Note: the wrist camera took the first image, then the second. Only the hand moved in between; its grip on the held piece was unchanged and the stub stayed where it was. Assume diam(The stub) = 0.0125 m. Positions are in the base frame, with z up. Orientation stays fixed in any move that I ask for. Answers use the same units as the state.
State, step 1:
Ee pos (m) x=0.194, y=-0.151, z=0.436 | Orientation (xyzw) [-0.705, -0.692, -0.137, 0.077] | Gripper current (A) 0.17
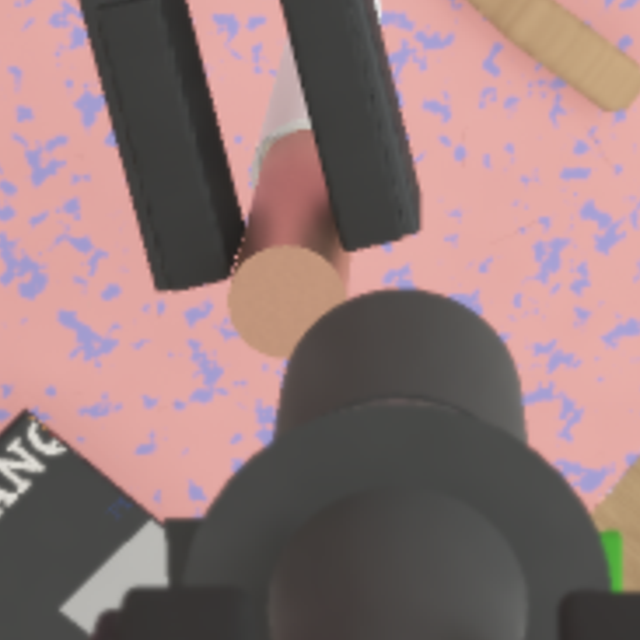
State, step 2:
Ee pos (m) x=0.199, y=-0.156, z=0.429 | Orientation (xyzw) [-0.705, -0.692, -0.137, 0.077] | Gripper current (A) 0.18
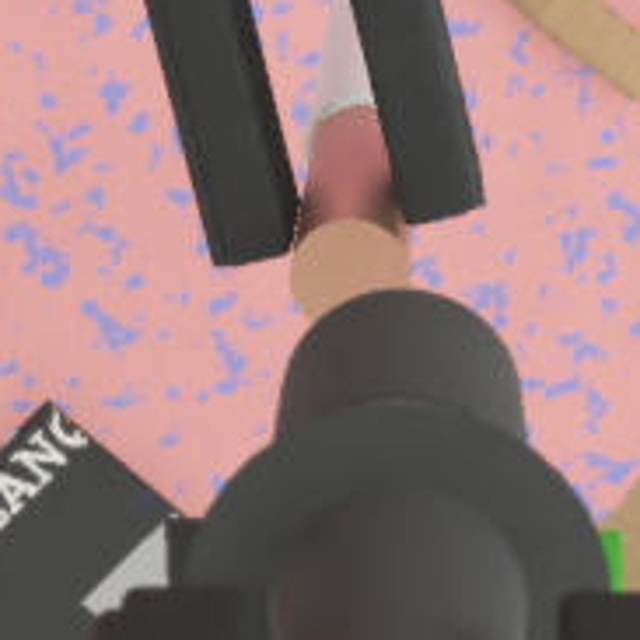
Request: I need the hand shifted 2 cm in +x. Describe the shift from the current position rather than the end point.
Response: x=0.020, y=0.000, z=0.000
